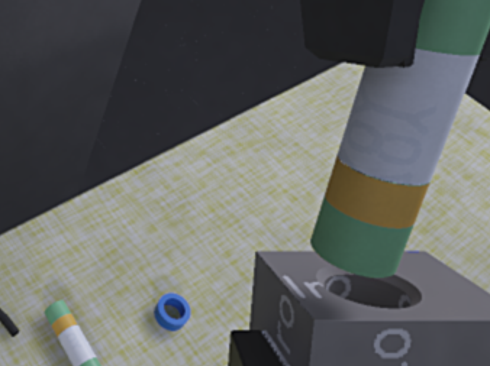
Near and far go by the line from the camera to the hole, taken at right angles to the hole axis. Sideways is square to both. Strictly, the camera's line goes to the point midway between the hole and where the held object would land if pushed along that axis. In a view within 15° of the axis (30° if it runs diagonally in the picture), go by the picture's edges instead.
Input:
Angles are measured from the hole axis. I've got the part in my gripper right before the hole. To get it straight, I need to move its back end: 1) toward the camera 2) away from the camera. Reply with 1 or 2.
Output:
2
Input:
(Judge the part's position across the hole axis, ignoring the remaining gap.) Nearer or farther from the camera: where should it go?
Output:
farther
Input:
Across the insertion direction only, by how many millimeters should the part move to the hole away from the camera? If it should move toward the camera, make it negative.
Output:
+9 mm
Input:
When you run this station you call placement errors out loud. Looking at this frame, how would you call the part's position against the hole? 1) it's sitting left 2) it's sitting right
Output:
1
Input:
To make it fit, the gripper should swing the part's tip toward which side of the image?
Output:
Right
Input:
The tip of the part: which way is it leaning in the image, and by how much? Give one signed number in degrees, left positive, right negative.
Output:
9.8°
